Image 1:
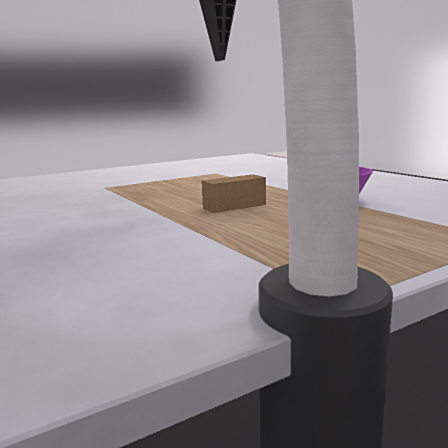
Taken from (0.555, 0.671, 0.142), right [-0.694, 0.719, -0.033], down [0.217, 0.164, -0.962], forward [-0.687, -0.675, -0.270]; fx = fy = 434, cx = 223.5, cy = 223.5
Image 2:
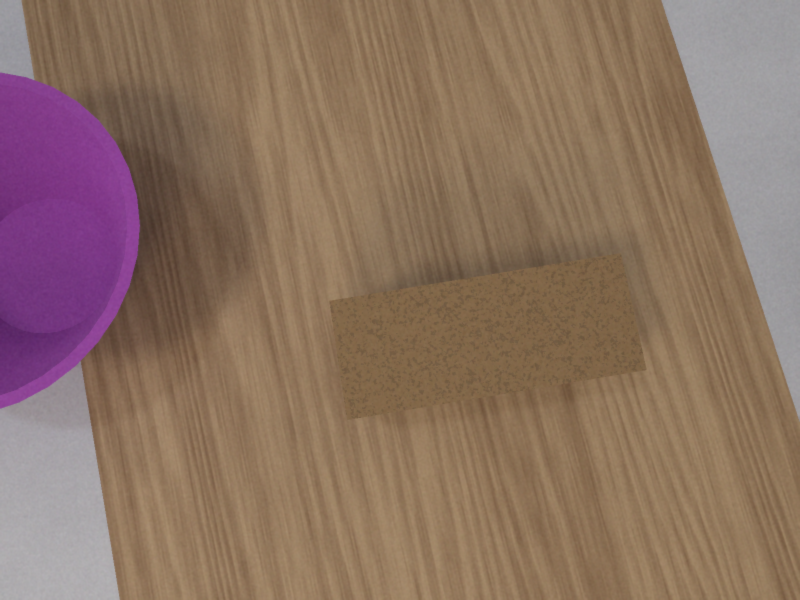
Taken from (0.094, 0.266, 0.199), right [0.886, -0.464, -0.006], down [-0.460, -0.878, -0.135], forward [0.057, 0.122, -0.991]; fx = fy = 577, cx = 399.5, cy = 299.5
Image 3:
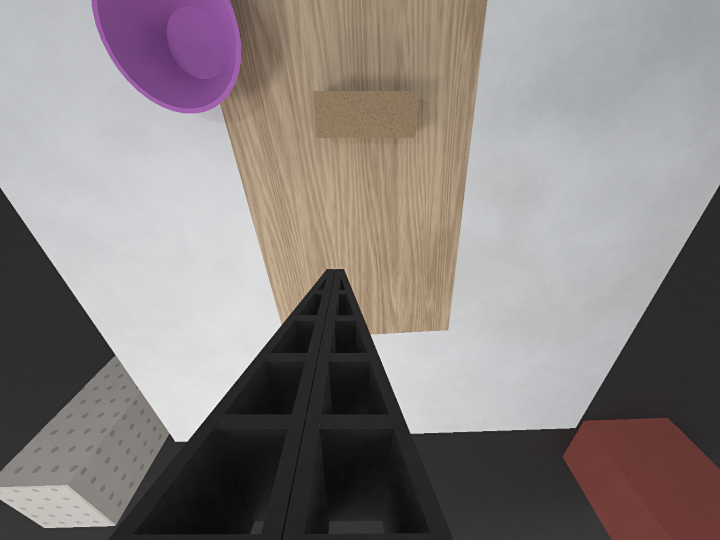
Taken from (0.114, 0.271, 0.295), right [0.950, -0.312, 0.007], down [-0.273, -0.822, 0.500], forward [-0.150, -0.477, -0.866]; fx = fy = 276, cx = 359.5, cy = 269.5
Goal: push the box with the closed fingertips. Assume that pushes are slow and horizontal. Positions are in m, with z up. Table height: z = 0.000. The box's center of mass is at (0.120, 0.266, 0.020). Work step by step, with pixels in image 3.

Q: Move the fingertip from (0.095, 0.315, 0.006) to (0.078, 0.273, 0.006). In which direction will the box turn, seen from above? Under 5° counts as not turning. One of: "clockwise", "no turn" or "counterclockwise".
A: Center of mass: (365, 115)
Path: (319, 61) to (320, 122)
Looking along the push, its line passes 0.041 m right of the center of mass.
Pushing on the right turns it counterclockwise.
Answer: counterclockwise
